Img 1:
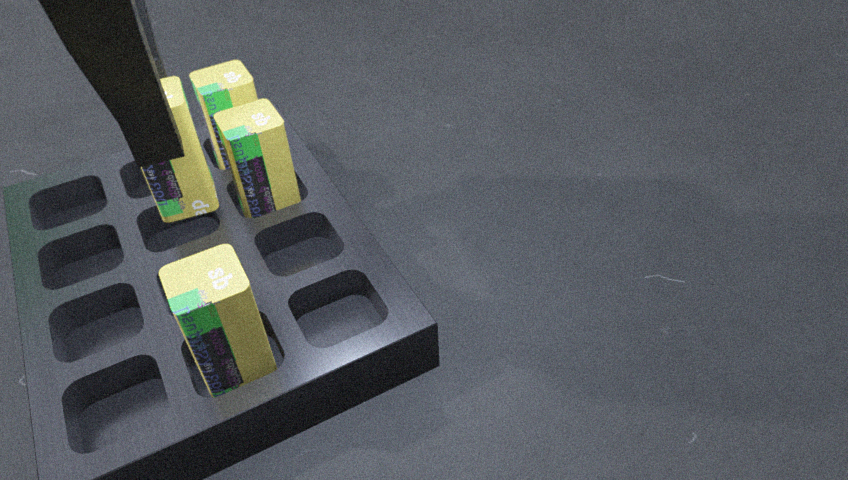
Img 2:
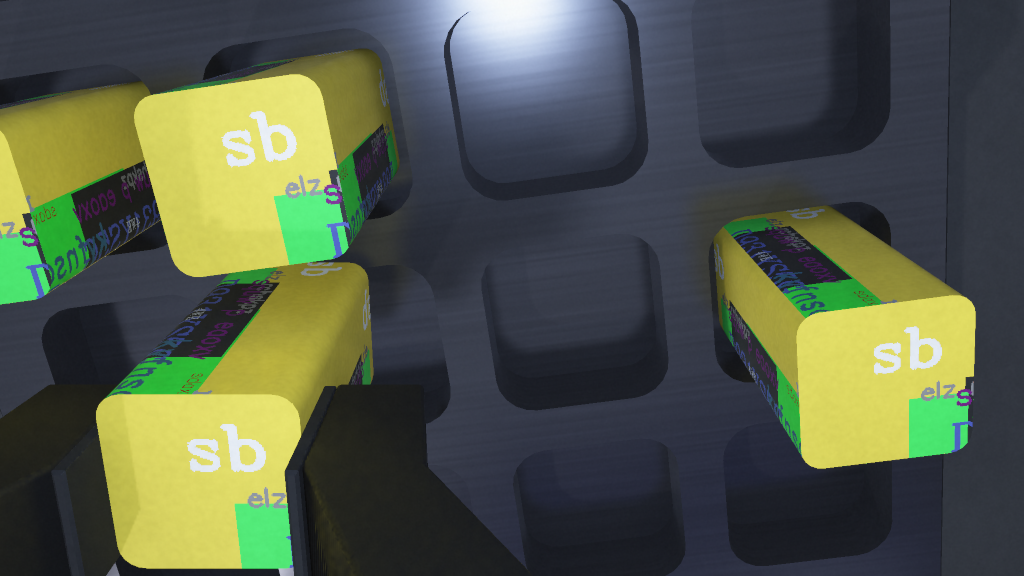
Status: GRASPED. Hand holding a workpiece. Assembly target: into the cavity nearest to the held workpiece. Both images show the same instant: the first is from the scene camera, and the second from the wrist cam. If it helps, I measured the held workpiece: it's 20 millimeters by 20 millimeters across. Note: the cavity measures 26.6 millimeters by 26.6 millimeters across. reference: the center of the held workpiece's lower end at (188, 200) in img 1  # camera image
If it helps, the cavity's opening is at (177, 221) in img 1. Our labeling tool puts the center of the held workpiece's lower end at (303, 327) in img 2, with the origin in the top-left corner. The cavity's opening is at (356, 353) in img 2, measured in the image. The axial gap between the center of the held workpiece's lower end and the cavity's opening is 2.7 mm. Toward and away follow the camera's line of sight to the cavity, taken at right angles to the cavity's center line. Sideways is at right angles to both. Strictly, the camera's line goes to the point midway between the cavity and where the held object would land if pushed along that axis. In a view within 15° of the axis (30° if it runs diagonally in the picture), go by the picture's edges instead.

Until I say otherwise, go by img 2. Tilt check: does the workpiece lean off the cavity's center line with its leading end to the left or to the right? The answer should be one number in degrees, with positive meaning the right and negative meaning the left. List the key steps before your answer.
Leading end at (303, 327)
30 mm back along its center line: (245, 421)
If it were straight, that would be at (244, 421)
The difference has a component of 0.4 px to the right
At about 8.83 px/mm, that's 0.4 / 8.83 = 0.0 mm
Its rear end leans asin(0.0 / 30) = 0° that way
Final answer: 0

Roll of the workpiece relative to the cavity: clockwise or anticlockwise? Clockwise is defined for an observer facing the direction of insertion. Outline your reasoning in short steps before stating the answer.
Across its leading end, its midline runs from (235, 327) to (371, 327)
Matched to the cavity, that would run from (237, 336) to (369, 318)
So it's rolled about 8° clockwise
Final answer: clockwise

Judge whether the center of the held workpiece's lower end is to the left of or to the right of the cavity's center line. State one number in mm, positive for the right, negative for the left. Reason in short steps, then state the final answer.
Leading end at (303, 327), cavity at (356, 353)
Gap along the axis ≈ 2.7 mm
Pushed straight in, it lands at (307, 320)
Its miss has a component of 58.9 px to the left
Scale that way ≈ 6.68 px/mm
Offset = 58.9 / 6.68 = 8.8 mm
Final answer: -8.8

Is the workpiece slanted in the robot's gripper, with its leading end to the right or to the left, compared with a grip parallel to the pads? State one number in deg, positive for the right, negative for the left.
0

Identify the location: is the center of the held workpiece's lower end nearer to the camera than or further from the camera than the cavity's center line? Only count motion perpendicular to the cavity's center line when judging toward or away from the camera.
nearer

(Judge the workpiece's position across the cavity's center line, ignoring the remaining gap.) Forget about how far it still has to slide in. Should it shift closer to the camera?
No

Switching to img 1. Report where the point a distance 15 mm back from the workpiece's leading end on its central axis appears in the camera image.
(176, 167)

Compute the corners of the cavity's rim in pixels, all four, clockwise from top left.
(133, 213), (204, 189), (224, 229), (148, 256)

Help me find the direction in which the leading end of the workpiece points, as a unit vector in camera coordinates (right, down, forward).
[0.05, 0.73, 0.68]

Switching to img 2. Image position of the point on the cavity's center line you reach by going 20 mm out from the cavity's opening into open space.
(330, 413)

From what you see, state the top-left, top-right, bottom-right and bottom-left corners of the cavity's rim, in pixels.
(250, 283), (427, 259), (456, 420), (290, 441)

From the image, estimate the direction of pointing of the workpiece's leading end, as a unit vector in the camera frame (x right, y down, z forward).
[0.00, -0.32, 0.95]

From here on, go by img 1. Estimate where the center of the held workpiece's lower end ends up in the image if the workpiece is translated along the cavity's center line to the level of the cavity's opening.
(190, 205)

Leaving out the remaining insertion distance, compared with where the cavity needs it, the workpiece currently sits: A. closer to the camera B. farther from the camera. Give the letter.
B

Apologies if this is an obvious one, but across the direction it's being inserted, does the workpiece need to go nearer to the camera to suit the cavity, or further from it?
nearer
